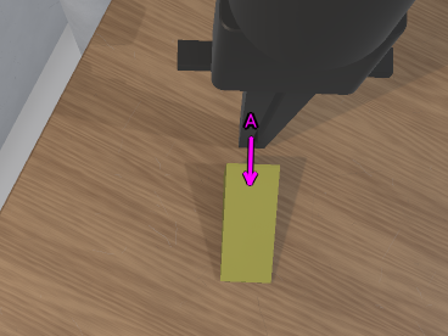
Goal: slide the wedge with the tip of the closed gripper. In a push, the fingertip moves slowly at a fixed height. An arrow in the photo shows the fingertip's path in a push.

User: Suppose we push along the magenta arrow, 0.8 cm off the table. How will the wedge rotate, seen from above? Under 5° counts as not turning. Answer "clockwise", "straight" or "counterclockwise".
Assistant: straight
